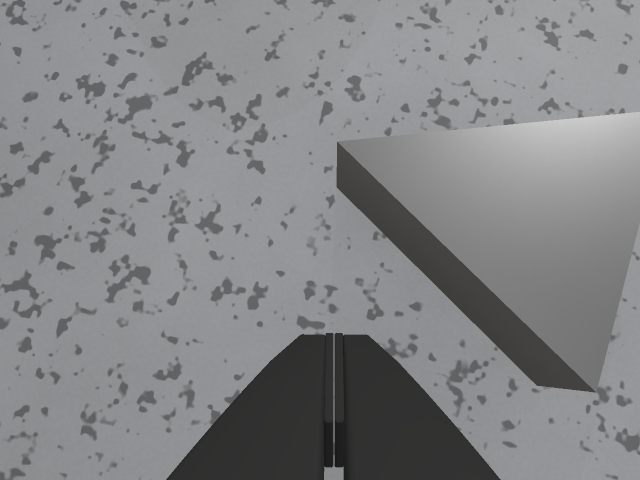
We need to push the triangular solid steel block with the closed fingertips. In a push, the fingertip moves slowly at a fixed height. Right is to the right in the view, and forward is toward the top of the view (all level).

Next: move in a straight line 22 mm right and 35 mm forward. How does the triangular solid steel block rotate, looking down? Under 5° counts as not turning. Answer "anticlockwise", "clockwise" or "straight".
clockwise

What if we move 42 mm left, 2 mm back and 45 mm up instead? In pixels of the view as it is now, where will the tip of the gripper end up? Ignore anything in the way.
[10, 365]

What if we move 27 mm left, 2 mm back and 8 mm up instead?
[194, 365]
